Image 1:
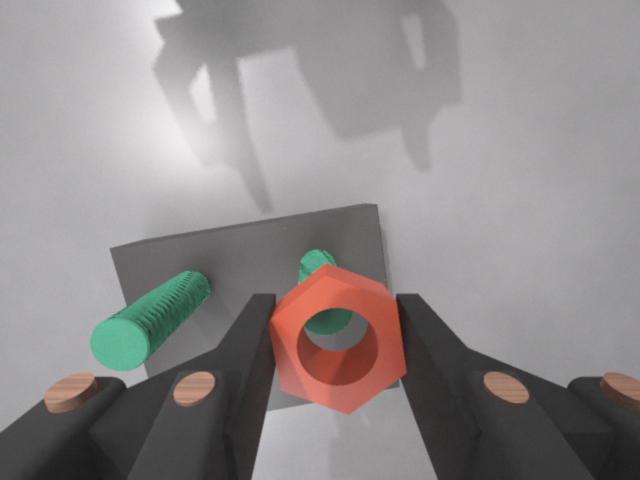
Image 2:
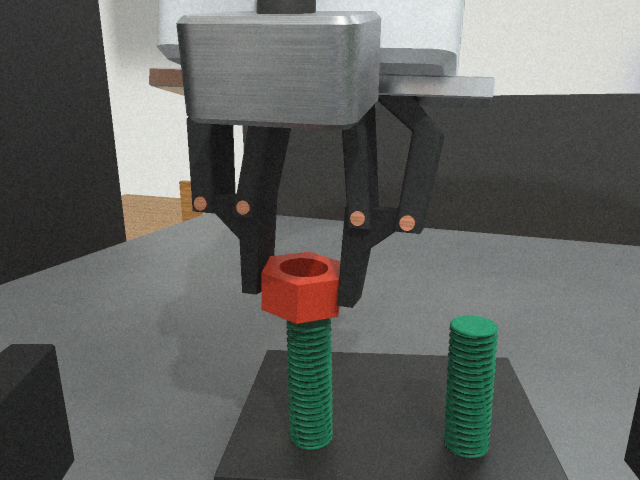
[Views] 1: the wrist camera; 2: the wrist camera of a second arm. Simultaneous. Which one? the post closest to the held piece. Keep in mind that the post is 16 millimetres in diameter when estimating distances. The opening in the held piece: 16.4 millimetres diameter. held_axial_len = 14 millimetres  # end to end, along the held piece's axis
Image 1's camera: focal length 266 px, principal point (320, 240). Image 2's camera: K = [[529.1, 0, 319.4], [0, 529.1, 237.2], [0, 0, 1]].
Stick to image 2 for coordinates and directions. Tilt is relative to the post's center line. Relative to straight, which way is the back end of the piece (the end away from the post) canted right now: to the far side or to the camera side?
Camera side
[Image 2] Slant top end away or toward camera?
away
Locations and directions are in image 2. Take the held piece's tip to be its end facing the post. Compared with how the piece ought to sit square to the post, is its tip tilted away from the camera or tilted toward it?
Away from the camera
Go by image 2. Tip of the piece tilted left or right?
Left
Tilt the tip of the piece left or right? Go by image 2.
Right
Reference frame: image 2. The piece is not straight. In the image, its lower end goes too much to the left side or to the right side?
left
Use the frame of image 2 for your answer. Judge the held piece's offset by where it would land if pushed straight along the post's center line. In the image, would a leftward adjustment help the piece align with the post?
No
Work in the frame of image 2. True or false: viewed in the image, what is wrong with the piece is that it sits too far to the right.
False
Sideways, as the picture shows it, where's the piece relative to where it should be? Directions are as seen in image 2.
Too far left
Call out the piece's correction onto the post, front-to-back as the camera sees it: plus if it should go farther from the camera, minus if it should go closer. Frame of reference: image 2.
-1 mm
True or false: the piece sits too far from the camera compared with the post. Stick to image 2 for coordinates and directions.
True
